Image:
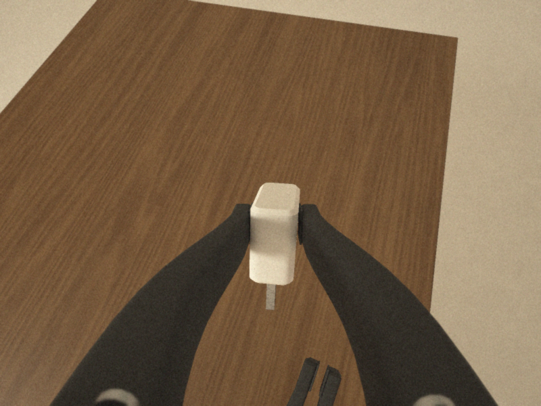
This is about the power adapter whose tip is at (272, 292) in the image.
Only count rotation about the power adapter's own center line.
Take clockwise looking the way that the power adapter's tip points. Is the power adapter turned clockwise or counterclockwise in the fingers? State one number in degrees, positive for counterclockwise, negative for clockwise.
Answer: -5.1
